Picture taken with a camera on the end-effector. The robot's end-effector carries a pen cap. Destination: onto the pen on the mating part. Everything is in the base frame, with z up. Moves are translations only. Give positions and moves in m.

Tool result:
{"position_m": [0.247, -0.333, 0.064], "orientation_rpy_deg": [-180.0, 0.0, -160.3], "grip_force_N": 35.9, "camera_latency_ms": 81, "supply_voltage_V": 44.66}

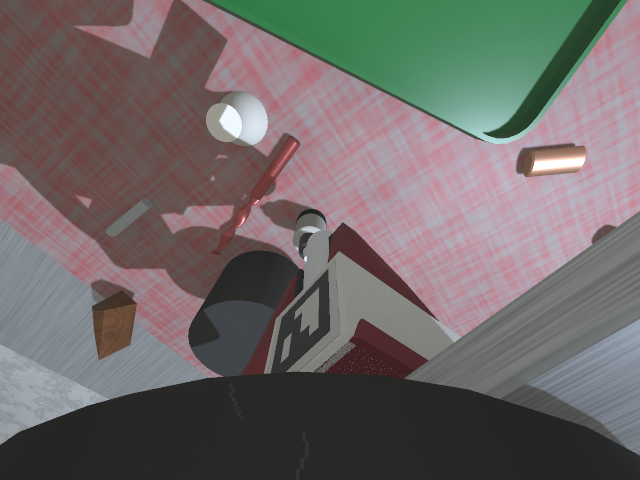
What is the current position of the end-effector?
[0.247, -0.333, 0.064]

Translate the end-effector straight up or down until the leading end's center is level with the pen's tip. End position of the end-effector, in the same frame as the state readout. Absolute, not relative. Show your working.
Now at [0.247, -0.333, 0.064]
Move by [0.000, 0.000, -0.009]
x: 0.247 + 0.000 = 0.247
y: -0.333 + 0.000 = -0.333
z: 0.064 - 0.009 = 0.055
Answer: [0.247, -0.333, 0.055]
